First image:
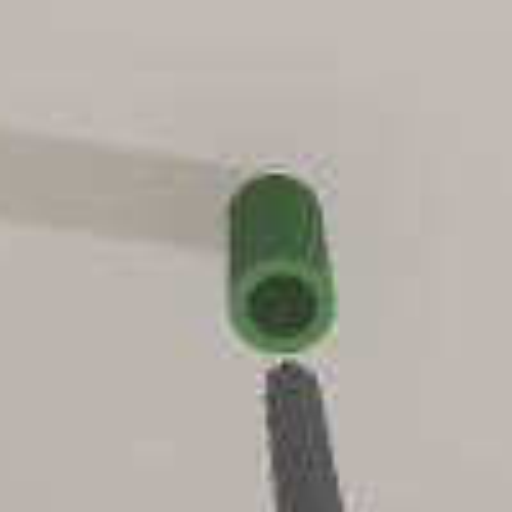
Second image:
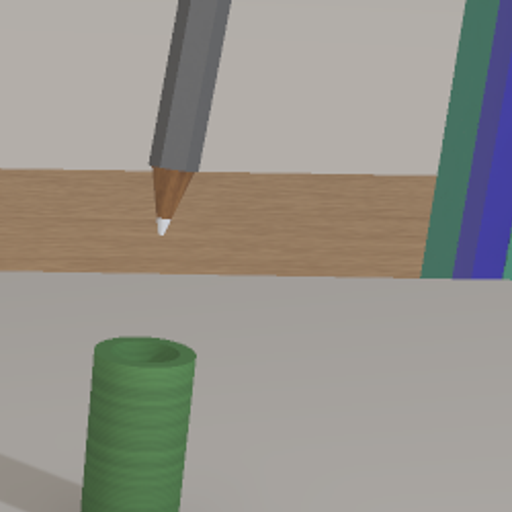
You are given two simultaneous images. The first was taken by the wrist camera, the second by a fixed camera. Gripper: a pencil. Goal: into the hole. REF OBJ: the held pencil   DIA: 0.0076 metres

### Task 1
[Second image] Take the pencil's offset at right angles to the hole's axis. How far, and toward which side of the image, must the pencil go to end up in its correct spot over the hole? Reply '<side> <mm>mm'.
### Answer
left 0.7mm
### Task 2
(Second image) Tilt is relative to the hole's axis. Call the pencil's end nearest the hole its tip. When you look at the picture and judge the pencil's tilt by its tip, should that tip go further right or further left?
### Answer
The tip should go further right.
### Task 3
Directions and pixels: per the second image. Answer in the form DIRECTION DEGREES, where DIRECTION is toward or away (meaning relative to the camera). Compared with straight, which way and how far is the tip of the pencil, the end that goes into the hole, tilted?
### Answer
toward 9
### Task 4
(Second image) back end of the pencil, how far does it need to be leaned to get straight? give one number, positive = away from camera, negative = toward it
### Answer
-9°
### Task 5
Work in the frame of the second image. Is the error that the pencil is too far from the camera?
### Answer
Yes
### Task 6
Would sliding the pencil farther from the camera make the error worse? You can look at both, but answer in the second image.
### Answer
Yes
